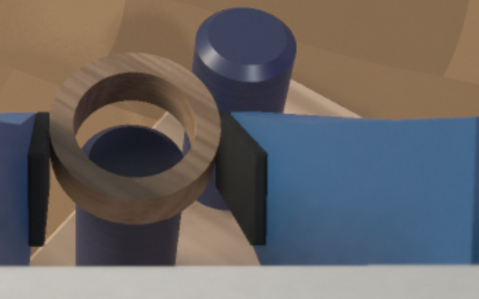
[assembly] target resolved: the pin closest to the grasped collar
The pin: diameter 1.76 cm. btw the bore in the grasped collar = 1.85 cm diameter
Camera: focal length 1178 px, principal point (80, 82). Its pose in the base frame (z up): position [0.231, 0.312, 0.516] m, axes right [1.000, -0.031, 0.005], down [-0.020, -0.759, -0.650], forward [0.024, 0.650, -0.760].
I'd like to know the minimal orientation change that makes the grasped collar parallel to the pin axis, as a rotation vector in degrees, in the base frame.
[-8, 0, 0]
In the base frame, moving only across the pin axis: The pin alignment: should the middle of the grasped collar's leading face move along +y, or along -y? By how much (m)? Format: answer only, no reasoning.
+y, 0.0004 m
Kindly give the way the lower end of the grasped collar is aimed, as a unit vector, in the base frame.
[0.00, 0.13, -0.99]
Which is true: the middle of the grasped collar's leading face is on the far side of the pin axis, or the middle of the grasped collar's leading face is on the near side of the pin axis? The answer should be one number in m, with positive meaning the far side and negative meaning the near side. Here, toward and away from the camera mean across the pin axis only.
-0.0004
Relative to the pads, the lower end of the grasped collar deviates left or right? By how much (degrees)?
0 degrees
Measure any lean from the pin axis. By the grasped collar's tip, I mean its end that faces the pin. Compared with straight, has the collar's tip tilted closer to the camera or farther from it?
Farther from the camera.
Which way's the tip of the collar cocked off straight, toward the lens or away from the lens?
Away
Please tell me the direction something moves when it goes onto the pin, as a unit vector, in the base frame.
[0.00, 0.00, -1.00]
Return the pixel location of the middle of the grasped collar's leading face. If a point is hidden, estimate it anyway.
(132, 150)
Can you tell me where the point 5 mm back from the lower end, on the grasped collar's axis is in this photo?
(133, 134)
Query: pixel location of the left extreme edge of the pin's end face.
(88, 157)
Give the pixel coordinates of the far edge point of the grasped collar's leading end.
(136, 81)
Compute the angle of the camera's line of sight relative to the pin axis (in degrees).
37 degrees
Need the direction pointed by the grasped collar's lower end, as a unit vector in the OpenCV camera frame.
[0.00, 0.54, 0.84]
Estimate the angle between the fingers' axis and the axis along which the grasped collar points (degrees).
40 degrees
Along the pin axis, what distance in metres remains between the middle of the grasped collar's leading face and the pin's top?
0.0029 m
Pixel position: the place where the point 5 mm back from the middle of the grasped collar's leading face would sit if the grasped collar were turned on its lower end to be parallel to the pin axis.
(133, 130)
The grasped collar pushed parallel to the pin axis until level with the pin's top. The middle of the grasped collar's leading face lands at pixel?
(131, 161)
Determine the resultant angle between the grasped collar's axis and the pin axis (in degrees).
8 degrees
